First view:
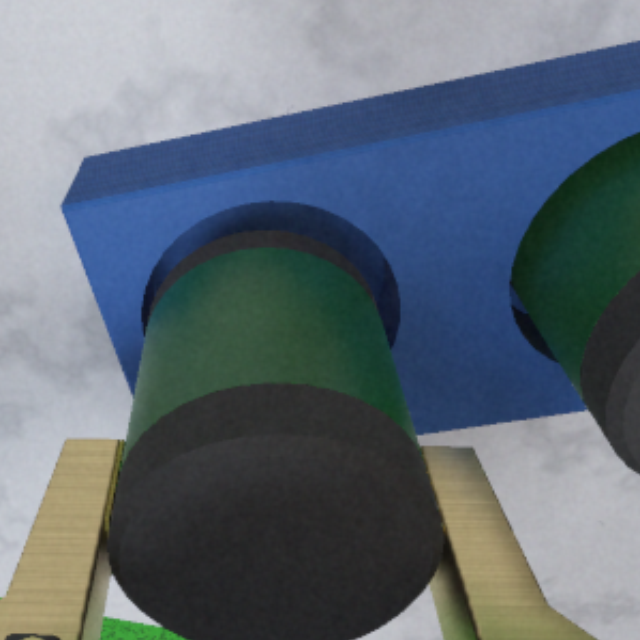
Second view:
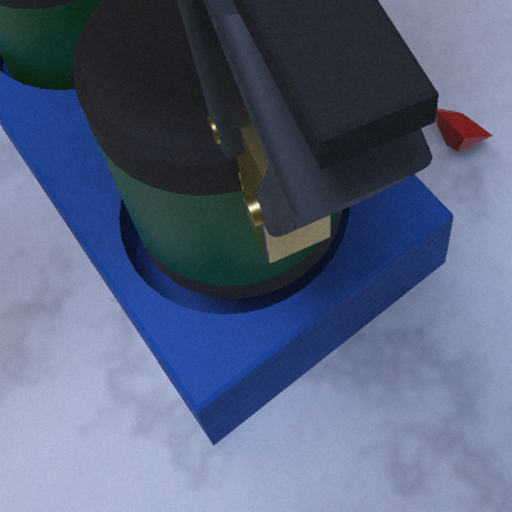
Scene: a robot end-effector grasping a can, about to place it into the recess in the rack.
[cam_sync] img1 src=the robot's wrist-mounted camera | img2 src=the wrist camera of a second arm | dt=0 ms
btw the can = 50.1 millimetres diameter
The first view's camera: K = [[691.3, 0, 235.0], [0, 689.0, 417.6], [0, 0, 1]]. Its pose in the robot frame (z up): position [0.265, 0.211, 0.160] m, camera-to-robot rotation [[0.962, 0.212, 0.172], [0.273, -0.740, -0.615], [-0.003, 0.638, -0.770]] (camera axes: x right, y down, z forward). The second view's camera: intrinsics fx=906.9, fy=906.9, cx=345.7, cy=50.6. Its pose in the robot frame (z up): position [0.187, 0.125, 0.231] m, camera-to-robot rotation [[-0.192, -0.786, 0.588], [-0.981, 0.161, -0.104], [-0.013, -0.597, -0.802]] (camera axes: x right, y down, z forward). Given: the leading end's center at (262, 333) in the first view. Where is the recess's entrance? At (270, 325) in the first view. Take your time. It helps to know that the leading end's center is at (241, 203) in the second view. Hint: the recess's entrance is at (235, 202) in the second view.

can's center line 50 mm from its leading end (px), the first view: (271, 497)
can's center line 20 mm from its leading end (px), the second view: (232, 162)
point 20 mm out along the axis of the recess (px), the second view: (225, 161)
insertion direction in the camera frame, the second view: [0.01, 0.60, 0.80]
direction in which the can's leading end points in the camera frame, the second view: [0.01, 0.60, 0.80]
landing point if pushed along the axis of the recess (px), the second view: (242, 205)
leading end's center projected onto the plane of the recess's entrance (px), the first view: (262, 329)
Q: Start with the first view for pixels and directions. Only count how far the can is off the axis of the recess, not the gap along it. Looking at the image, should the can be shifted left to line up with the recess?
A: No
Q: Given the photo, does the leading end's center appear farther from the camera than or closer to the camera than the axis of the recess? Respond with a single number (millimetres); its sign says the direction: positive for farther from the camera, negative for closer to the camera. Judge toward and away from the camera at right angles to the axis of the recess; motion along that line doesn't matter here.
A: 1
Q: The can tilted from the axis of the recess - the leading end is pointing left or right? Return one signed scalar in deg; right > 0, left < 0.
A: 0
